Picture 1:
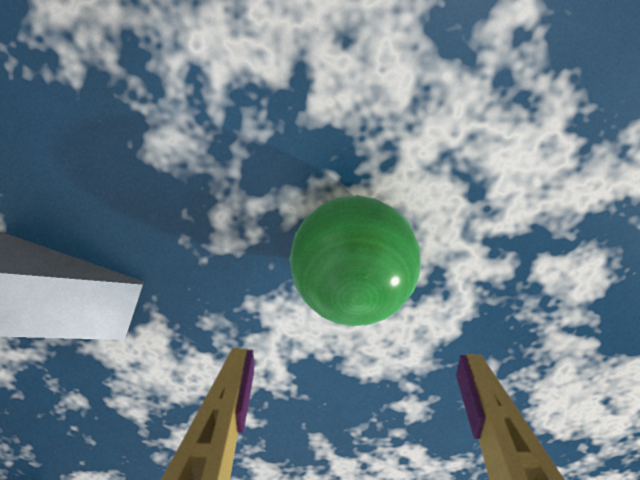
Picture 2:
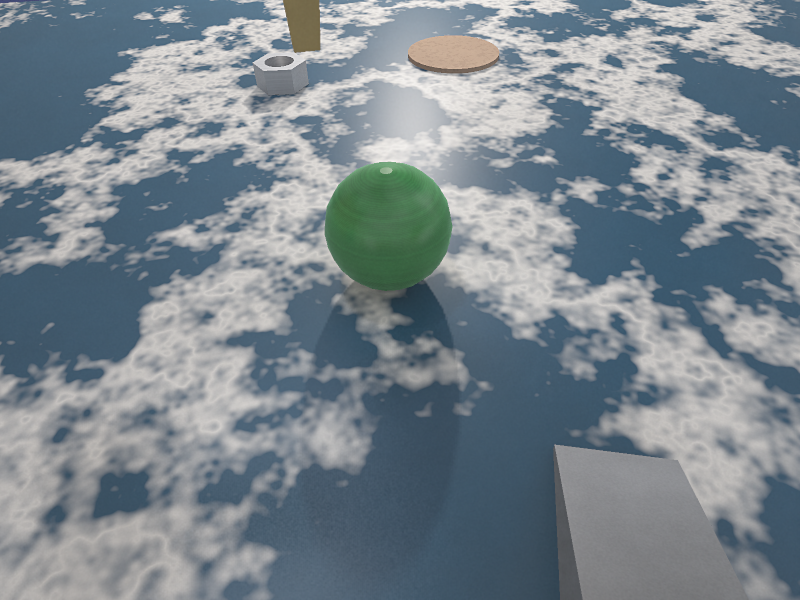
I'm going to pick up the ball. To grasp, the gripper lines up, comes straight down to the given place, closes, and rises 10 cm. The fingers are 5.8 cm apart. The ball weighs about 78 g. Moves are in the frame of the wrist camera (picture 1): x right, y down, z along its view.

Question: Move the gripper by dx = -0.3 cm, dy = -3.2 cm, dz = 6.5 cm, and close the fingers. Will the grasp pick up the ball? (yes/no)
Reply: no

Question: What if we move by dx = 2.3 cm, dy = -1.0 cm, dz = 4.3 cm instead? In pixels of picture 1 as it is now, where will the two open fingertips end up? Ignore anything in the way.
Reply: (330, 304) and (487, 308)

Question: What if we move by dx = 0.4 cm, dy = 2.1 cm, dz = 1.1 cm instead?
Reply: (272, 418) and (461, 423)

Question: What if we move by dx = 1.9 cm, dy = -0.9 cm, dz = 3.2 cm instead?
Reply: (321, 311) and (488, 316)

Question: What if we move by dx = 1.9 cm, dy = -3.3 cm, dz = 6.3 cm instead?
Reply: (319, 243) and (462, 246)

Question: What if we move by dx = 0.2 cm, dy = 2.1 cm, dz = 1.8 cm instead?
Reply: (268, 411) and (449, 415)

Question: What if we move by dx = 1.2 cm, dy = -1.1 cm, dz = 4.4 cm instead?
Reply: (301, 302) and (457, 306)

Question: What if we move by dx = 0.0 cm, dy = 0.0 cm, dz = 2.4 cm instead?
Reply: (263, 342) and (438, 347)

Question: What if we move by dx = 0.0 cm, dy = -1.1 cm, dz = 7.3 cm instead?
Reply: (276, 292) and (411, 296)
